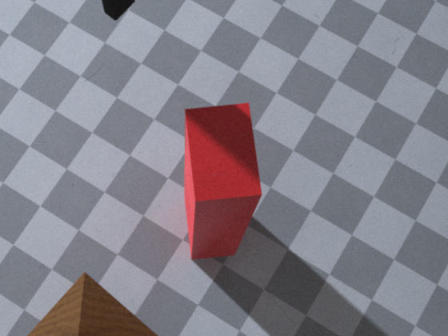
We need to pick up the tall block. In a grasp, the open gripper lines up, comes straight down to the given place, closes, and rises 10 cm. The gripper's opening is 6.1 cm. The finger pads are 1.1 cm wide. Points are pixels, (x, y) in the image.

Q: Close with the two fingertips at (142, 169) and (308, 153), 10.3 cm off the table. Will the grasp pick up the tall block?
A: Yes.
